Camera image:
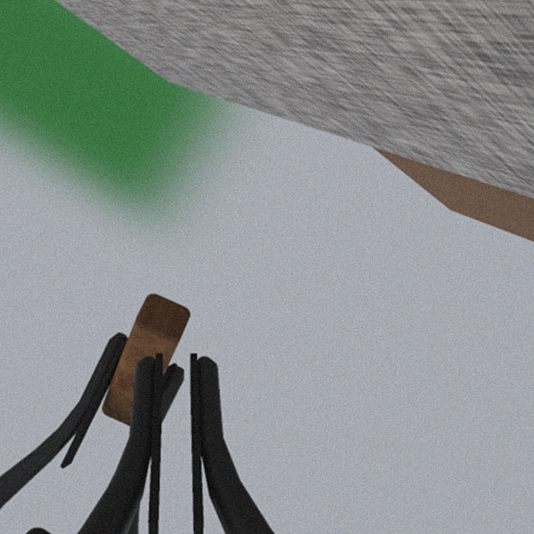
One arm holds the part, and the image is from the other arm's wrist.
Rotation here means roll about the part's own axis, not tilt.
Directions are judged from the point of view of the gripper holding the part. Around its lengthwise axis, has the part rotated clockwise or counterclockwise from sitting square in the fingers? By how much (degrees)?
clockwise, 12°
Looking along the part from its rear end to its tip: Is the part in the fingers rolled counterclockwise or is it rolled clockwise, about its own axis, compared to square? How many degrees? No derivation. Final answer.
clockwise, 12°
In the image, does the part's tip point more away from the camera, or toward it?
toward
